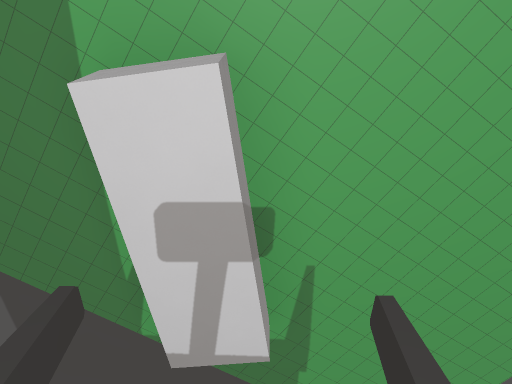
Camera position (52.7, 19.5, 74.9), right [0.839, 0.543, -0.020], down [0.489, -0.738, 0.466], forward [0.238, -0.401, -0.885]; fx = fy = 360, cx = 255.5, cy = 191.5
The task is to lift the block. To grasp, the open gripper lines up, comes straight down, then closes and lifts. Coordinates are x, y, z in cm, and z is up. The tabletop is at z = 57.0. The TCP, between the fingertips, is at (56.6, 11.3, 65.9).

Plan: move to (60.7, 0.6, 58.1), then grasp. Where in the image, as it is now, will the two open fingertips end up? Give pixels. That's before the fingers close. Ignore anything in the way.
(135, 339) and (281, 343)

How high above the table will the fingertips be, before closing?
1.1 cm

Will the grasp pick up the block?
No

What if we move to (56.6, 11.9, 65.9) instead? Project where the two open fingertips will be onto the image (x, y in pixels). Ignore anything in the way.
(88, 287) and (385, 296)

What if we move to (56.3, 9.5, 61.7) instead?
(101, 253) and (316, 259)
